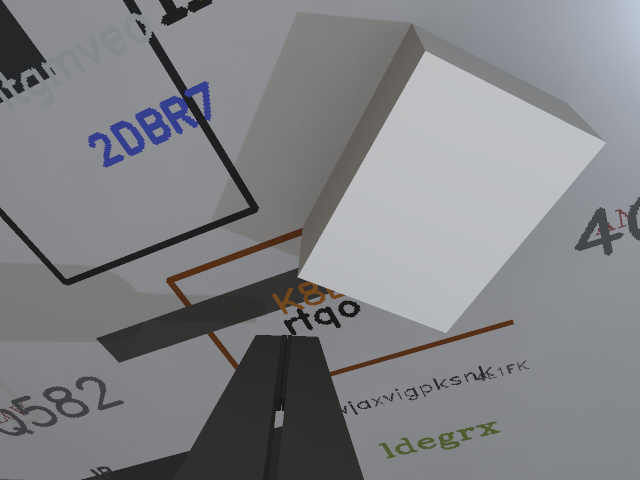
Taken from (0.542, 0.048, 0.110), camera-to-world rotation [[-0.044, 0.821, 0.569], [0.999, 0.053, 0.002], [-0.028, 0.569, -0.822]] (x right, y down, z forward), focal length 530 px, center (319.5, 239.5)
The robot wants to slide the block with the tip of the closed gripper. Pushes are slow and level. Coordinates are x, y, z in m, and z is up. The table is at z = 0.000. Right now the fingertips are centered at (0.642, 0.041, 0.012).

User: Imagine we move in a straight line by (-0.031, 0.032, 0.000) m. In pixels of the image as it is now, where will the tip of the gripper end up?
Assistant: (432, 250)

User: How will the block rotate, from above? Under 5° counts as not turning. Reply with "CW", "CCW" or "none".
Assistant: CCW

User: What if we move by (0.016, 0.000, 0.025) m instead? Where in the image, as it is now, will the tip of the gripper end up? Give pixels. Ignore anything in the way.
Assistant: (278, 466)

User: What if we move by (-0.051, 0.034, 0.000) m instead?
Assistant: (456, 173)

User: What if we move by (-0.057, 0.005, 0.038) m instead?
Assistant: (303, 247)

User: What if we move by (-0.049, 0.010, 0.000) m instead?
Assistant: (339, 176)

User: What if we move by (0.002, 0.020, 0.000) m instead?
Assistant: (363, 351)
